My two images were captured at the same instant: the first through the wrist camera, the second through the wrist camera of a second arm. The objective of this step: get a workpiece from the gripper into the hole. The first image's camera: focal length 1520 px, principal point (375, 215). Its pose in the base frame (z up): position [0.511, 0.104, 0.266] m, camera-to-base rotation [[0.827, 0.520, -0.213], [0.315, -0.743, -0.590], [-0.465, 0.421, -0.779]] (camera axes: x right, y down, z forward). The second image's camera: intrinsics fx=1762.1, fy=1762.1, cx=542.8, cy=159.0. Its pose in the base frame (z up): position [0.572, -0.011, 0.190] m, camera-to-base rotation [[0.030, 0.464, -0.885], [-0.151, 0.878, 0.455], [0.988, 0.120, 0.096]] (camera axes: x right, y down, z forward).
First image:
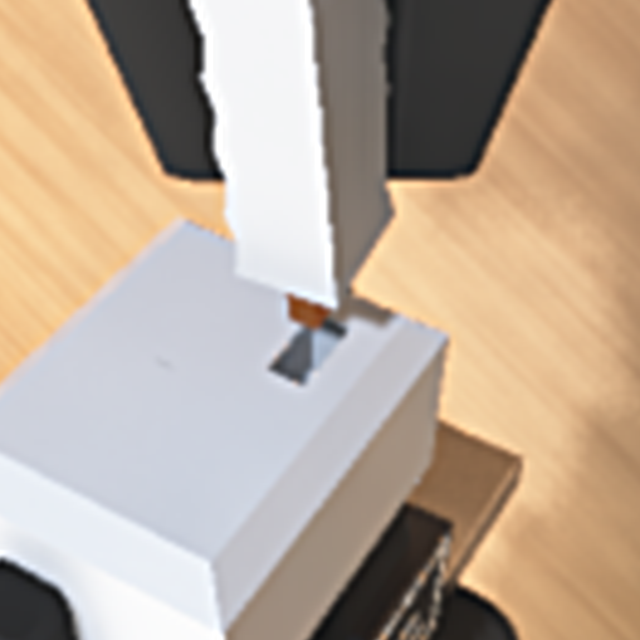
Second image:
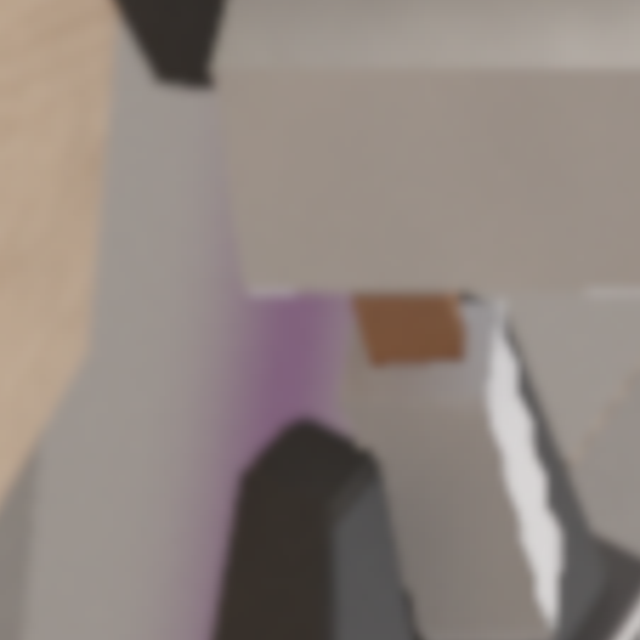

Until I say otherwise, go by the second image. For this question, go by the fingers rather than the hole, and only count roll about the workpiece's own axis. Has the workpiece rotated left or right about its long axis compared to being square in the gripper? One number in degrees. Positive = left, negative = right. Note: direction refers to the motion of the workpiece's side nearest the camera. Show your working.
Across its leading end, its midline runs from (351, 288) to (449, 281)
Square in the fingers, that would run from (360, 271) to (441, 298)
So it's rolled about 27° right
Final answer: -27
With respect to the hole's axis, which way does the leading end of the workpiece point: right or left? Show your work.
Leading end at (400, 285)
20 mm back along its center line: (467, 510)
If it were straight, that would be at (415, 522)
The difference has a component of 53.1 px right
At about 16.26 px/mm, that's 53.1 / 16.26 = 3.3 mm
Its back end leans asin(3.3 / 20) = 9° that way, so its leading end points left
Final answer: left
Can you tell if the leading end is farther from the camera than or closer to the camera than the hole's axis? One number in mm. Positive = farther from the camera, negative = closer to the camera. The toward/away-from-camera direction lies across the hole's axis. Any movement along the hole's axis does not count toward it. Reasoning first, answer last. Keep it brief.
The second image: leading end at (400, 285), hole at (424, 238)
The first image: leading end at (322, 297), hole at (309, 347)
Let g be the gap along the axis, d the offset away from the second image's camera, and s the offset to the right in the second image
s ≈ -1.4 mm
In the second image it looks 2.4 mm out along the axis: 0.75 g - 0.66 d - 0.01 s = 2.4
In the first image it looks 3.3 mm out along the axis: 0.7 g + 0.39 d - 0.59 s = 3.3
Solving: g = 3.4 mm, d = 0.2 mm
Final answer: 0.2
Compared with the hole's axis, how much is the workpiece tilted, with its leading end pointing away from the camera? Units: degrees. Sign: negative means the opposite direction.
-1
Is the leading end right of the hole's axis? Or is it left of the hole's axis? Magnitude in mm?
1.4 mm left
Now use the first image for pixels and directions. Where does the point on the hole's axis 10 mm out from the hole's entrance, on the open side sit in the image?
(316, 233)
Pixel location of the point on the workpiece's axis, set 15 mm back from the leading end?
(306, 133)
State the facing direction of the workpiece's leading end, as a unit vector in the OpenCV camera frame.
[0.04, 0.68, 0.73]
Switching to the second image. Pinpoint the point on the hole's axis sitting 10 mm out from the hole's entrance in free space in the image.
(431, 370)
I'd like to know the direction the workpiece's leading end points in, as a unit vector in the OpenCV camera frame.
[-0.16, -0.74, -0.65]
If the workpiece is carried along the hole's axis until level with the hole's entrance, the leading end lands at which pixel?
(397, 238)
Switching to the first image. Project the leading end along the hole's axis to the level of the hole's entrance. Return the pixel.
(320, 334)
